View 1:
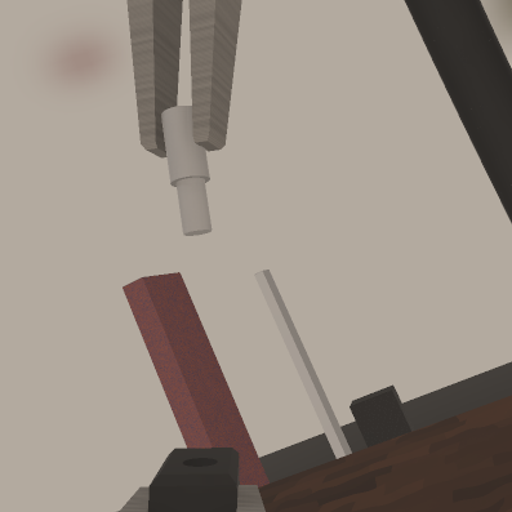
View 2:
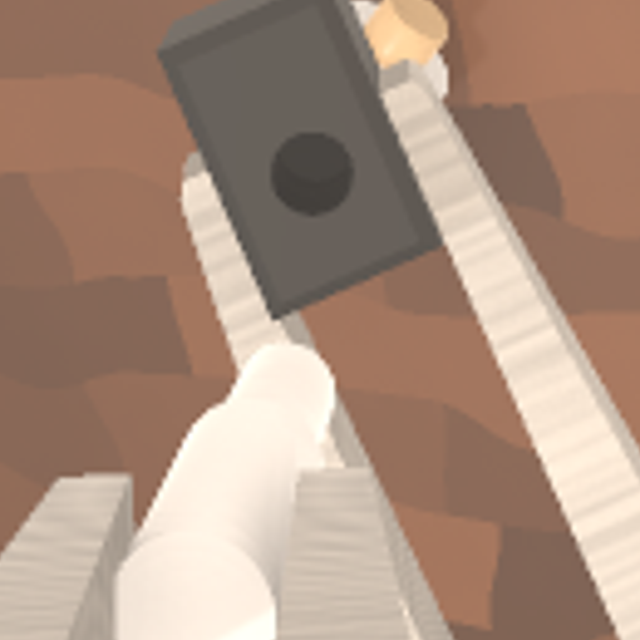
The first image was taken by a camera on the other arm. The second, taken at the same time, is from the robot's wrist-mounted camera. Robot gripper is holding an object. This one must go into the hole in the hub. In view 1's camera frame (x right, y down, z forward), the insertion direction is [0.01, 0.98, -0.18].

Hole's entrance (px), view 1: (200, 462)
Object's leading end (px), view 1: (197, 232)
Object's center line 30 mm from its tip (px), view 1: (184, 141)
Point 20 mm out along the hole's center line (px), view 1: (200, 391)
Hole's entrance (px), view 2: (312, 173)
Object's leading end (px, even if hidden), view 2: (287, 389)
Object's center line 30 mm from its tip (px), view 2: (219, 550)
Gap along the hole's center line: 68 mm
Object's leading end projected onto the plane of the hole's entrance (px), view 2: (313, 194)
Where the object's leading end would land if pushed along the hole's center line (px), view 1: (196, 464)
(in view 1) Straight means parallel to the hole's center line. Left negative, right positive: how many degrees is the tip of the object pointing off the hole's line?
8°
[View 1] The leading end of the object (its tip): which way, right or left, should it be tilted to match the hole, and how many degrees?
Left, 8°
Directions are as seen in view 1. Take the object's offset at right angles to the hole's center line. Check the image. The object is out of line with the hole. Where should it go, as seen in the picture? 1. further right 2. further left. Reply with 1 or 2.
1
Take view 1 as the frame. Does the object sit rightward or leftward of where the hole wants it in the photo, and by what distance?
Leftward, 1 mm
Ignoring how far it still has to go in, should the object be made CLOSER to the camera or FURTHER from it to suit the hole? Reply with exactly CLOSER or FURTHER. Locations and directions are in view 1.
FURTHER
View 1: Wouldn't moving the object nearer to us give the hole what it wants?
No
